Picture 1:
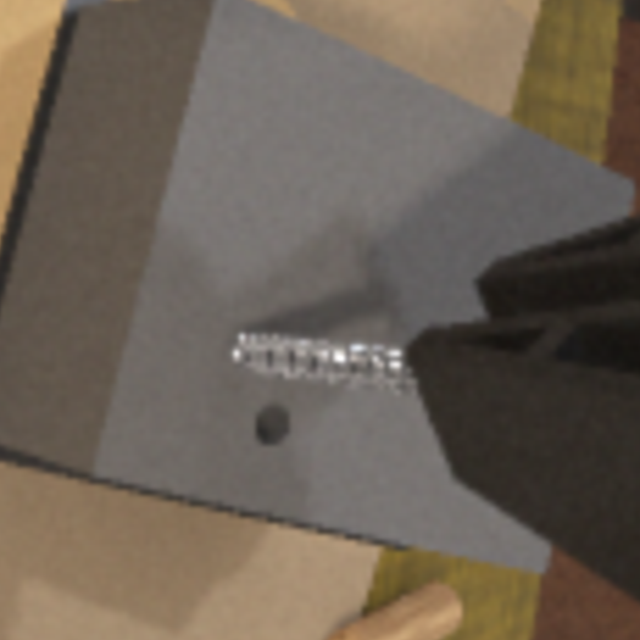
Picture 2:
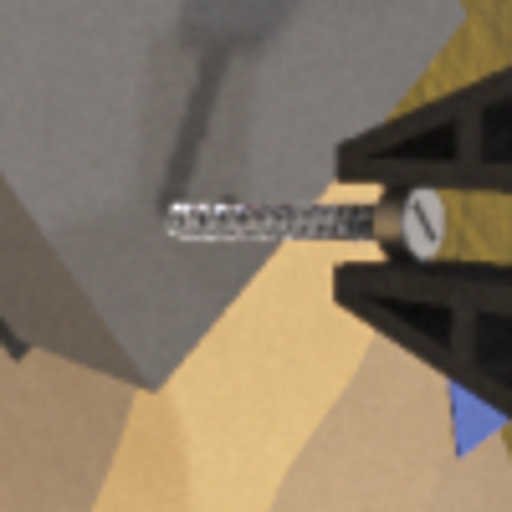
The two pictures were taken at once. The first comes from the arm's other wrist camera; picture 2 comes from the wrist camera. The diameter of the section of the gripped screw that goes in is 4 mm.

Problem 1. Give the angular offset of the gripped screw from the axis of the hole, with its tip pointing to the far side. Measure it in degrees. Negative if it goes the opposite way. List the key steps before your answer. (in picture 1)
If it were straight, the gripped screw would be seen about 37° from end-on
It's seen about 48° from end-on
Its back end leans 48 - 37 = 11° to the far side, so its tip points to the near side
Final answer: -11
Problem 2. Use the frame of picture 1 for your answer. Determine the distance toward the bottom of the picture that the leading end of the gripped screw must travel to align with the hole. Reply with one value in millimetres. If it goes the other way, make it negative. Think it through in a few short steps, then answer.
Tip at (247, 352), hole at (272, 424)
Gap along the axis ≈ 2.0 mm
Pushed straight in, it lands at (235, 350)
Its miss has a component of 65.3 px toward the top of the picture
Scale that way ≈ 9.75 px/mm
Offset = 65.3 / 9.75 = 6.7 mm
Final answer: +6.7
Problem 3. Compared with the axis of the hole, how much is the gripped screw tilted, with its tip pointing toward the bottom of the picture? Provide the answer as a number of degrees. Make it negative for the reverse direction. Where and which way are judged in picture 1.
+3
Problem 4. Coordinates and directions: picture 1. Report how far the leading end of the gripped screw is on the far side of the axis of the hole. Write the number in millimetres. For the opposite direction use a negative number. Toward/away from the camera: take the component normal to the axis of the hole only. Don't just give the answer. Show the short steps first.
Picture 1: tip at (247, 352), hole at (272, 424)
Picture 2: tip at (177, 221), hole at (227, 215)
Let g be the gap along the axis, d the offset away from picture 1's camera, and s the offset downward in picture 1
s ≈ -6.7 mm
In picture 1 it looks -4.1 mm out along the axis: 0.62 g + 0.78 d + 0.03 s = -4.1
In picture 2 it looks 2.0 mm across the axis (down is positive): -0.84 d + 0.54 s = 2.0
Solving: g = 2.1 mm, d = -6.7 mm
Final answer: -6.7
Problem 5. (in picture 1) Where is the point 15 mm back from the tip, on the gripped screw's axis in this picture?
(363, 366)
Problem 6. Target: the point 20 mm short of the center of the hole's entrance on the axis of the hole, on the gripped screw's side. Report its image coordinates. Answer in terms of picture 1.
(401, 453)
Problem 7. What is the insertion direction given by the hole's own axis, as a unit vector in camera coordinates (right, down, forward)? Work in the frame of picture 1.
[-0.55, -0.08, 0.83]
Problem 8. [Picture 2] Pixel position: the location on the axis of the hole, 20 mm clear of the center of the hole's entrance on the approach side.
(356, 245)
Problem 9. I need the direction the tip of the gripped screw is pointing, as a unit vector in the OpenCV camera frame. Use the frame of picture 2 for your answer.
[-0.69, 0.03, 0.73]
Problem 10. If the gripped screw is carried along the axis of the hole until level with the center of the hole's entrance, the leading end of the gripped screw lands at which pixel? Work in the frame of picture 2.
(165, 218)
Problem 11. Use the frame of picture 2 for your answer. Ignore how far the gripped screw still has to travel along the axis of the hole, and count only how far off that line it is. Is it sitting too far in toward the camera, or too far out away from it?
Too far in toward the camera
